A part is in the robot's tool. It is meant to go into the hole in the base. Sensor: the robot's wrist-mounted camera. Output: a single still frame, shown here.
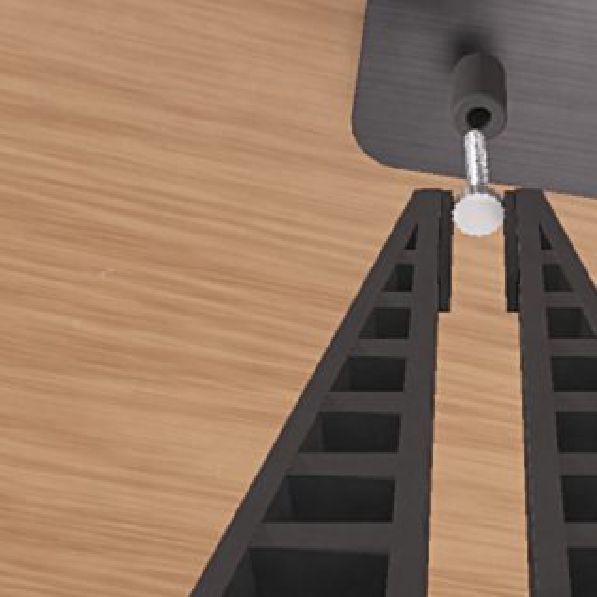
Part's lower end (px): [474, 138]
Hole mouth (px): [479, 119]
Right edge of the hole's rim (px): [492, 119]
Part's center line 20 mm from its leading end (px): [478, 210]
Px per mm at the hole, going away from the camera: 5.4
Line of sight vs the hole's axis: 31°
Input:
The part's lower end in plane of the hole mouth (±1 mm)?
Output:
No
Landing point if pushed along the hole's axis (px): [475, 112]
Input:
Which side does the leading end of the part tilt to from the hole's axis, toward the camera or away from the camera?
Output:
Away
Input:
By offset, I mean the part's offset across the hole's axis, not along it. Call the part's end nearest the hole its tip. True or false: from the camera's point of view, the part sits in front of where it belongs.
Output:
True
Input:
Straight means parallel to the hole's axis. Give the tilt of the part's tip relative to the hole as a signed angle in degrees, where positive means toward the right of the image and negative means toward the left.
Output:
-2°
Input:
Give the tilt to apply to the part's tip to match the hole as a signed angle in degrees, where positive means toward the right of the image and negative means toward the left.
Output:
+2°
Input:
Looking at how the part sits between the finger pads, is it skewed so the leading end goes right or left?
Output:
Left
